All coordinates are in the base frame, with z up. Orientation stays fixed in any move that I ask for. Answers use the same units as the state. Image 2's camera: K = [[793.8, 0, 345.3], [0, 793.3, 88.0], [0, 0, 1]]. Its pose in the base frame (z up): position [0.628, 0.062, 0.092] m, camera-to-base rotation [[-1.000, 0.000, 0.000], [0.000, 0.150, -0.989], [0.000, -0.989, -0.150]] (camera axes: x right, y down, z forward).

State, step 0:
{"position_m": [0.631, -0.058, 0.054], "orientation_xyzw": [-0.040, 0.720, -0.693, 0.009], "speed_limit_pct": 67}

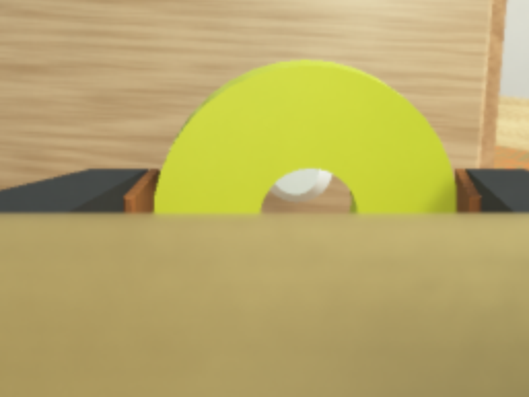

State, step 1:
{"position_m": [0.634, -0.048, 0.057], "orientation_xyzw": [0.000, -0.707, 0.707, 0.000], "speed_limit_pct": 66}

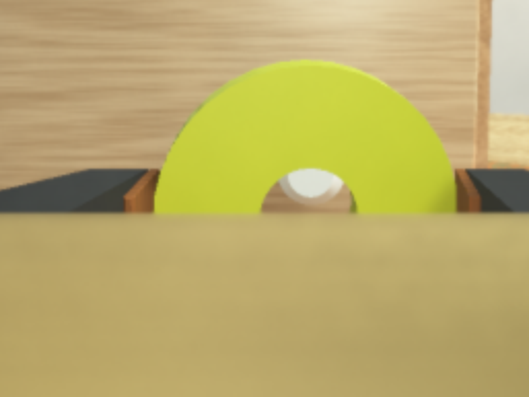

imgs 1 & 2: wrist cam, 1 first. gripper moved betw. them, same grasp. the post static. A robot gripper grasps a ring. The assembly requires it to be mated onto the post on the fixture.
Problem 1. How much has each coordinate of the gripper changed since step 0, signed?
[0.003, 0.010, 0.003]
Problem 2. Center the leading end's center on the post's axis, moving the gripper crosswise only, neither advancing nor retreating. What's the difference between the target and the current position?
[0.000, 0.000, -0.001]
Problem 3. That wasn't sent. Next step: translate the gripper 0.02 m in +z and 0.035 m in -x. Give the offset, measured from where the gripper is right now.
[-0.035, 0.000, 0.020]
